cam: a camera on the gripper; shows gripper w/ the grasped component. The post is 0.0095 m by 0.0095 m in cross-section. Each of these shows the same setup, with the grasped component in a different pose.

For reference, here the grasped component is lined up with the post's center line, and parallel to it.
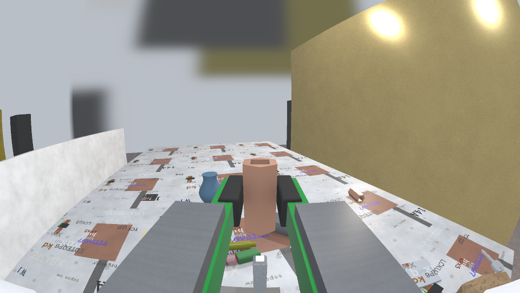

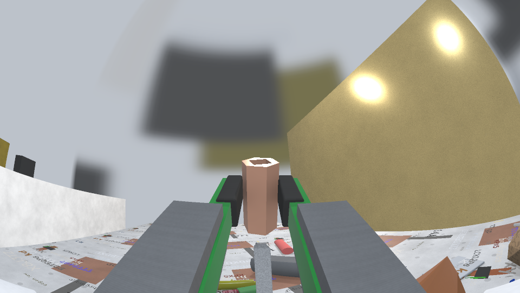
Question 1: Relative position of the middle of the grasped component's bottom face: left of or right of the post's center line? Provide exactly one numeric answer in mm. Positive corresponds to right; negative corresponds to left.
-0.5
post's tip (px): (261, 243)
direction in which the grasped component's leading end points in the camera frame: [0.00, 0.98, 0.18]

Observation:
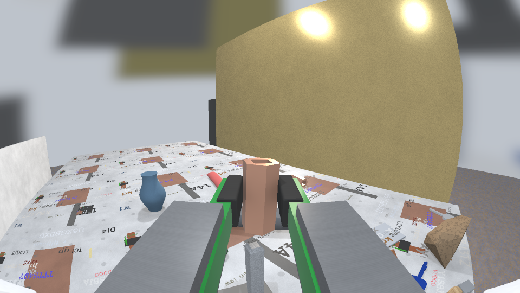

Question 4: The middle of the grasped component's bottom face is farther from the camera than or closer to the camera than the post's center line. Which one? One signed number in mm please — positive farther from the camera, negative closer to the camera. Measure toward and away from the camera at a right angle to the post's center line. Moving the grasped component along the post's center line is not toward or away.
5.8

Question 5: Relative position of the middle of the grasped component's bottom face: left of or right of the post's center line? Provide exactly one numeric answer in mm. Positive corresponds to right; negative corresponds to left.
2.4
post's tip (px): (254, 245)
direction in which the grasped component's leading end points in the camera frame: [-0.05, 0.99, 0.14]

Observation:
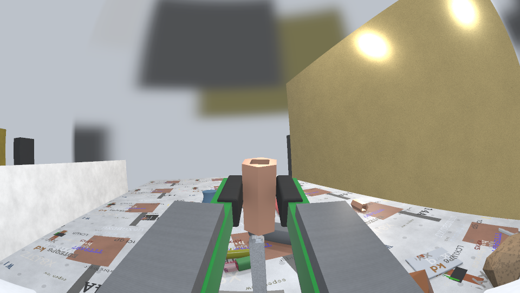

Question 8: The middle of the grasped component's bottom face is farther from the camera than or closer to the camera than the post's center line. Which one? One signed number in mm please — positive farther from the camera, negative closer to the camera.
-2.6

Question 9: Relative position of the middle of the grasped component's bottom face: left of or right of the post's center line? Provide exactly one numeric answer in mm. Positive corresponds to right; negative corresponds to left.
2.5
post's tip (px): (256, 236)
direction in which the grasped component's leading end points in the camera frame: [0.00, 0.98, 0.18]
